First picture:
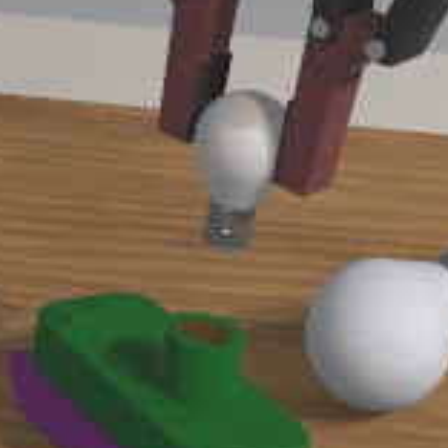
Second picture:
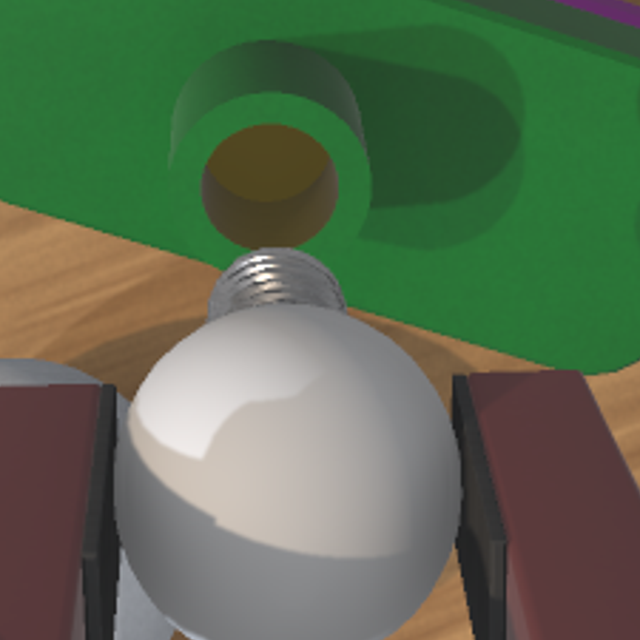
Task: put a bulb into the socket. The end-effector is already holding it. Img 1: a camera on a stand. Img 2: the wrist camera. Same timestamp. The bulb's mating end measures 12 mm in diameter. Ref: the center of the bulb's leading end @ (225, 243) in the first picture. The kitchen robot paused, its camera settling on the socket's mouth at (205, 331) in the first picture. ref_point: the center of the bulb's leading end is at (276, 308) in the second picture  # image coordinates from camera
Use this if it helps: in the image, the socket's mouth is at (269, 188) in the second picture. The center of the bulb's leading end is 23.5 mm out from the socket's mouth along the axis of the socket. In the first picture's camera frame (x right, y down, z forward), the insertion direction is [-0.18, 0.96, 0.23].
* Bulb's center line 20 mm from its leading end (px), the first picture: (240, 167)
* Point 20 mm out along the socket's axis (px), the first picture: (220, 257)
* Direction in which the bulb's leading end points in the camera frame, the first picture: [-0.18, 0.96, 0.23]
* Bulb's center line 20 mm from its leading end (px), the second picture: (284, 432)
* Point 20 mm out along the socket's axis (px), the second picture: (275, 281)
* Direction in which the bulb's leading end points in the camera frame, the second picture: [-0.02, -0.25, 0.97]
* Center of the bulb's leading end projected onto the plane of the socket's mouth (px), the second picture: (269, 195)
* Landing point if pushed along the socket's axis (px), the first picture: (207, 330)
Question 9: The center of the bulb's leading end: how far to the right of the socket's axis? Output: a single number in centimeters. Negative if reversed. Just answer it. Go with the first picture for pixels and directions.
0.04
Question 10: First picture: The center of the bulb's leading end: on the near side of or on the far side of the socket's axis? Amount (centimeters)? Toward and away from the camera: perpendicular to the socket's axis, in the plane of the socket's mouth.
0.06 cm to the far side
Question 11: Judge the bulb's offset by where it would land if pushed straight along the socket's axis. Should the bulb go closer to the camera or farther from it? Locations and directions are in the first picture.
Closer
